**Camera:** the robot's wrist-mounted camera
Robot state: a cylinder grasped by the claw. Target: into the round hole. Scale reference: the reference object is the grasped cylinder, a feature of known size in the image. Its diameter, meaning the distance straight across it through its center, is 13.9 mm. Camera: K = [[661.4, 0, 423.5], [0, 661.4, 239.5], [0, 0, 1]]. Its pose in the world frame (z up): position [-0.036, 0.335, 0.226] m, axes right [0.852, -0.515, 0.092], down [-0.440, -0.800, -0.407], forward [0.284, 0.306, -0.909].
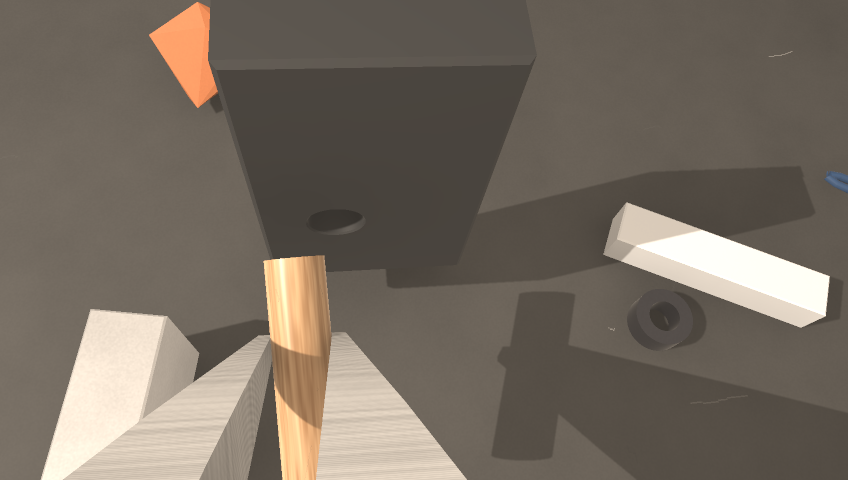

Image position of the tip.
(294,258)
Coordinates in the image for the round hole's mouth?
(335,222)
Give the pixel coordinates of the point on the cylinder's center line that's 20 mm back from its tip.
(301,344)
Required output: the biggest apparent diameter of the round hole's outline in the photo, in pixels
56
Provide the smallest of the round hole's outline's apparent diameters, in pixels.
24
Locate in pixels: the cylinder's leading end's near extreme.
(293,257)
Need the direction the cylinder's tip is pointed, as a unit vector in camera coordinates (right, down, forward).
[-0.10, -0.99, 0.04]
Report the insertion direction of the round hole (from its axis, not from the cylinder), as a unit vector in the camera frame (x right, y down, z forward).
[-0.09, -0.91, 0.40]
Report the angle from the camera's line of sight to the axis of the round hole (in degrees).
64.4
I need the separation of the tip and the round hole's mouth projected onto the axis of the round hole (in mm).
13.4
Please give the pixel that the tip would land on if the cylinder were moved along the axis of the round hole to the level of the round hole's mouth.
(293,206)
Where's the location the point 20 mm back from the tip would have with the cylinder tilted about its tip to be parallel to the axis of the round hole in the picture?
(295,342)
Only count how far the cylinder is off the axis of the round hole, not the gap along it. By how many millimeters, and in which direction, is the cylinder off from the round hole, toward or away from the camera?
9.5 mm toward the camera
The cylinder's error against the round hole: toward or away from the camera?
Toward
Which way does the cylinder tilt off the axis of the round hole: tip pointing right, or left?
left
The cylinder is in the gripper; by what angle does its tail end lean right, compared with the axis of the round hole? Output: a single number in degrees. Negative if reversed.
3.3
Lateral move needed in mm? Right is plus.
10.3 mm
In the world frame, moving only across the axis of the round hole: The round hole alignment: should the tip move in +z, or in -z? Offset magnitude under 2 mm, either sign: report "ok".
-z
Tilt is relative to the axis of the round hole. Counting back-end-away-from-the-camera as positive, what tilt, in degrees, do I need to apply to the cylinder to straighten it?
-20.9 degrees
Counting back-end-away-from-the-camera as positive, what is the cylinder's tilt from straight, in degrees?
20.9 degrees
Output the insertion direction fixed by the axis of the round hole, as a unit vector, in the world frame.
[0.43, 0.90, 0.00]
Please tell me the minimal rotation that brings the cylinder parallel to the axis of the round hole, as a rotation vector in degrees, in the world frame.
[-19, 9, -2]
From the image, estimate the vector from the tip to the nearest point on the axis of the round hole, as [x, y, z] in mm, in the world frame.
[8.9, -4.3, -9.9]
